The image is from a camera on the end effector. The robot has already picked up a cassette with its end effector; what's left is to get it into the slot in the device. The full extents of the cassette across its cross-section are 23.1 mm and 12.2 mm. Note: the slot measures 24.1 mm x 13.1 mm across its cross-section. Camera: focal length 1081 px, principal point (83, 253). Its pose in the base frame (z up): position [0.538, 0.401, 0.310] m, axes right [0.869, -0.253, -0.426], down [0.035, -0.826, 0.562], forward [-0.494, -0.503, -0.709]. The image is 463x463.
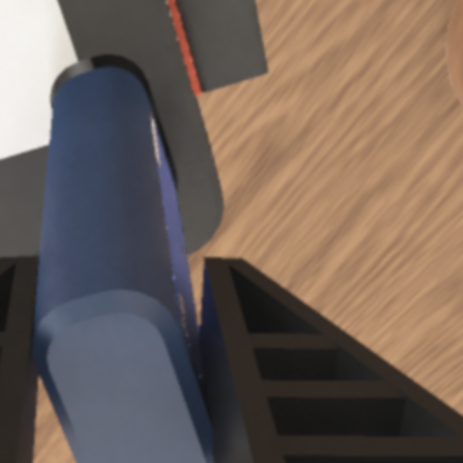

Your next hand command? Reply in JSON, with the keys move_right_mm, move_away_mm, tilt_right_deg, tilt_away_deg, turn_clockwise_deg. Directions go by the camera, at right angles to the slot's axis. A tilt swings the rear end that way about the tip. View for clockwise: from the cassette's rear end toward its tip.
{"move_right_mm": 0.0, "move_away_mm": 0.0, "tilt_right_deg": 0, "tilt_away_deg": 0, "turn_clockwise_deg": 0}
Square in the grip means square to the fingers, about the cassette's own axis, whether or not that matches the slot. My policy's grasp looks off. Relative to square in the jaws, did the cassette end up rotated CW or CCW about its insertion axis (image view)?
CCW
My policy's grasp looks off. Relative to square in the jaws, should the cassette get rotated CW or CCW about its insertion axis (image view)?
CW
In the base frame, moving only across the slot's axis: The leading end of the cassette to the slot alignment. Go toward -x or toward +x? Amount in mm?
0.0 mm
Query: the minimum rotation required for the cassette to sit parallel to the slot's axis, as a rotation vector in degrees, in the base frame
[0, 0, 0]
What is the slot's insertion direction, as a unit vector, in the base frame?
[-0.45, -0.06, -0.89]
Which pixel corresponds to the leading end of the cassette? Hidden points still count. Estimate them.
(115, 149)
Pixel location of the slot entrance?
(115, 142)
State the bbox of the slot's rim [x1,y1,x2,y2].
[49, 53, 178, 224]
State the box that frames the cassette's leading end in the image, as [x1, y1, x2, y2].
[64, 74, 164, 219]
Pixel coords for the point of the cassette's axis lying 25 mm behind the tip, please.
(120, 237)
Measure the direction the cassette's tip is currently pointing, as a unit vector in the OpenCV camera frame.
[0.00, -0.47, 0.88]
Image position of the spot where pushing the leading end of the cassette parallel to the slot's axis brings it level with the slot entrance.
(114, 142)
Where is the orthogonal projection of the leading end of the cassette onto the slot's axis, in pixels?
(115, 149)
